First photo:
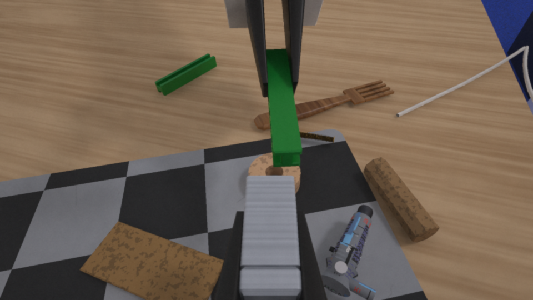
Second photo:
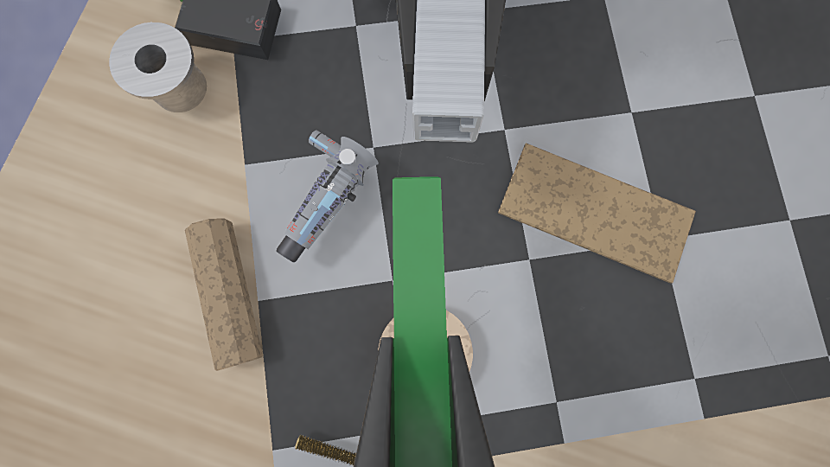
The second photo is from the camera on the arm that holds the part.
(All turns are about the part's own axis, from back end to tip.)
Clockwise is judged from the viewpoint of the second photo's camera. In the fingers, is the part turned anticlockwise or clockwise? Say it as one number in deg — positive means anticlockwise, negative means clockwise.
0
